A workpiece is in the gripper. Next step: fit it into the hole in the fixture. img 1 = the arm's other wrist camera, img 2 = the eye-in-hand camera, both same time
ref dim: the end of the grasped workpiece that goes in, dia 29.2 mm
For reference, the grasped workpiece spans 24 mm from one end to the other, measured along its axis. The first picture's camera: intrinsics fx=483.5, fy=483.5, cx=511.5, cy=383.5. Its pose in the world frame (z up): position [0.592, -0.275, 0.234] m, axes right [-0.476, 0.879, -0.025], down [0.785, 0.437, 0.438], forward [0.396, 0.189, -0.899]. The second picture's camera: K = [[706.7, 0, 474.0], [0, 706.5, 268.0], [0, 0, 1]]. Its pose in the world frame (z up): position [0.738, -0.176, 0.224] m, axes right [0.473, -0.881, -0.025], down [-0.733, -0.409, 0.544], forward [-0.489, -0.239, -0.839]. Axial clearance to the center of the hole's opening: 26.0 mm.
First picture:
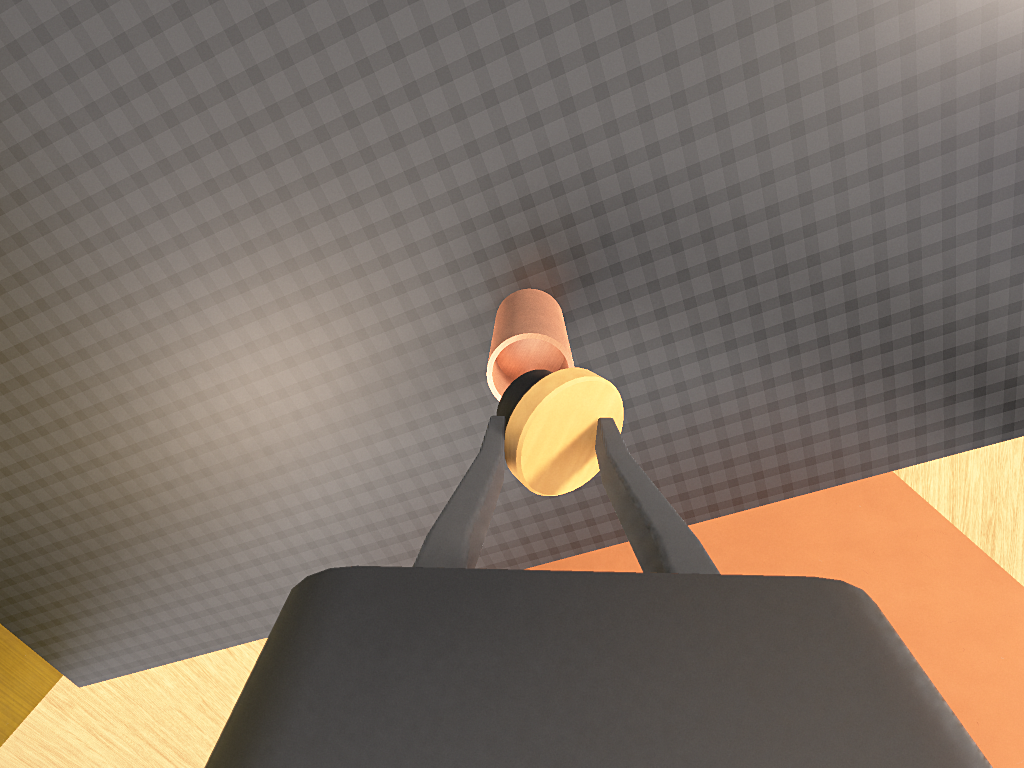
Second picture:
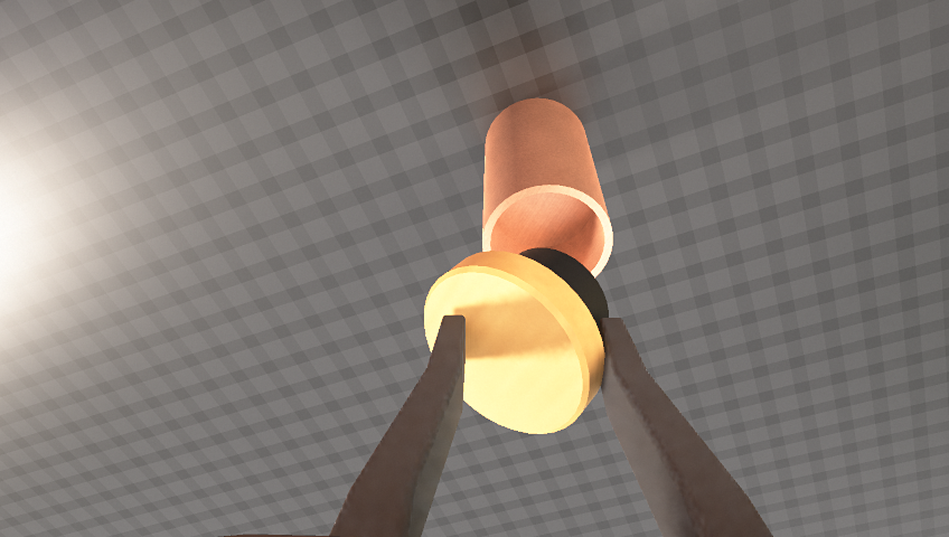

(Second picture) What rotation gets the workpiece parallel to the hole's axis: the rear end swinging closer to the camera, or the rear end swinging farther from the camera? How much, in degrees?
6° farther
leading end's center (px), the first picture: (531, 406)
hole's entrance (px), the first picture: (530, 374)
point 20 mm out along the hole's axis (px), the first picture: (531, 398)
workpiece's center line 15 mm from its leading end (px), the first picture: (557, 426)
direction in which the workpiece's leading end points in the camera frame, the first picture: [-0.52, -0.38, 0.76]
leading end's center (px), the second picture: (554, 301)
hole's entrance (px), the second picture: (547, 243)
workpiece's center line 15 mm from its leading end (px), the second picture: (520, 334)
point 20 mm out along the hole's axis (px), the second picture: (552, 286)
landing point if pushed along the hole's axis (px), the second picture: (547, 243)
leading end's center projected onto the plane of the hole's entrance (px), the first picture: (530, 374)
